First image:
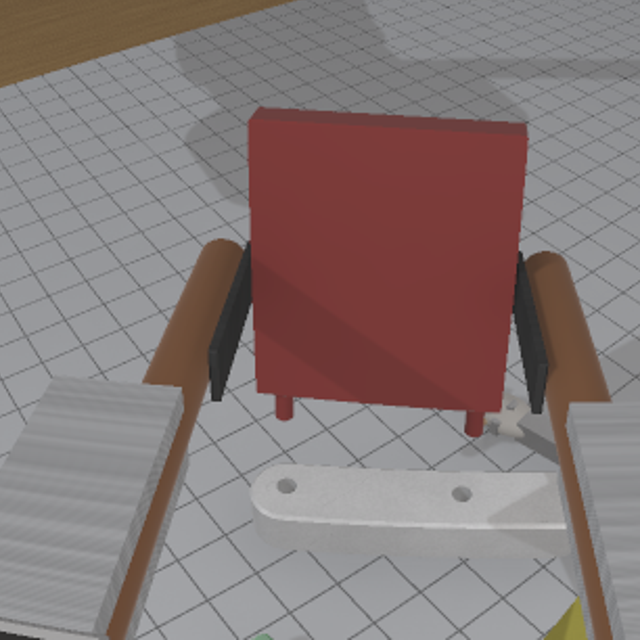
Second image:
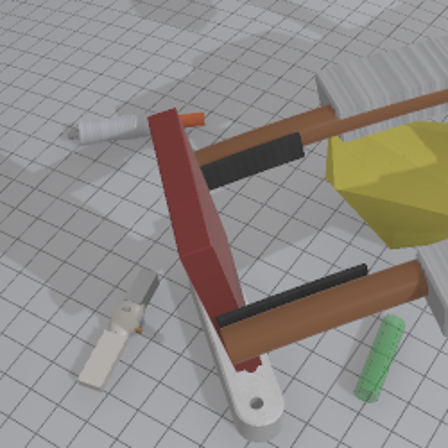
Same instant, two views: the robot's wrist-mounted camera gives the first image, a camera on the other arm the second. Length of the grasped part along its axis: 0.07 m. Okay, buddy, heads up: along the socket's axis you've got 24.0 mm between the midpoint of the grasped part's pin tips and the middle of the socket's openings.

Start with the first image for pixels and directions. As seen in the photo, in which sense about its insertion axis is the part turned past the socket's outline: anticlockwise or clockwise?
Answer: clockwise

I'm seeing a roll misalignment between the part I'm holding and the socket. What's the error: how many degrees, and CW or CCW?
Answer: 4° CW

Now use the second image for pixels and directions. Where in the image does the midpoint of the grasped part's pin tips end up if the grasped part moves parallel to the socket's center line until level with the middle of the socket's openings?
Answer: (238, 353)

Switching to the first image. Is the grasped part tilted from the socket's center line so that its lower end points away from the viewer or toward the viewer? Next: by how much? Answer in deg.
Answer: 12 deg toward

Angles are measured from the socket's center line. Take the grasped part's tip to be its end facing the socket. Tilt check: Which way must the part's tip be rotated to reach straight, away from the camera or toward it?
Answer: The tip must be rotated 12° away from the camera.

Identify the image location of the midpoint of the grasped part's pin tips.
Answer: (378, 426)

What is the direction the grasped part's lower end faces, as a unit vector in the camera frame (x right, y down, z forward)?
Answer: [-0.03, 0.95, 0.31]

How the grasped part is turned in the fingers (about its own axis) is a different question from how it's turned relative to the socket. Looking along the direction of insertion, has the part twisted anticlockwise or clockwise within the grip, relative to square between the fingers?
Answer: clockwise

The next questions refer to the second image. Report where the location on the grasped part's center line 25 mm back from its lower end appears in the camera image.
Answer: (219, 272)

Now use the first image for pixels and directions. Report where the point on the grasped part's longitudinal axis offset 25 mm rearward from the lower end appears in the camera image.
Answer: (381, 330)

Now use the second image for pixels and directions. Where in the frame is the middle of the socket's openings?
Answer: (239, 354)

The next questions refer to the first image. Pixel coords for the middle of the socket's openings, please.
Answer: (374, 491)

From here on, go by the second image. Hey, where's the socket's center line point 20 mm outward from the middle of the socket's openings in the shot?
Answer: (237, 322)

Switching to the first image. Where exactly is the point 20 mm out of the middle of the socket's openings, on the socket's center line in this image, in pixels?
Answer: (376, 437)

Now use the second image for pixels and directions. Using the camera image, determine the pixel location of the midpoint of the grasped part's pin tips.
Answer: (237, 314)

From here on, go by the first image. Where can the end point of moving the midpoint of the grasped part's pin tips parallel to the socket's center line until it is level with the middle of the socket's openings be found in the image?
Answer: (375, 491)
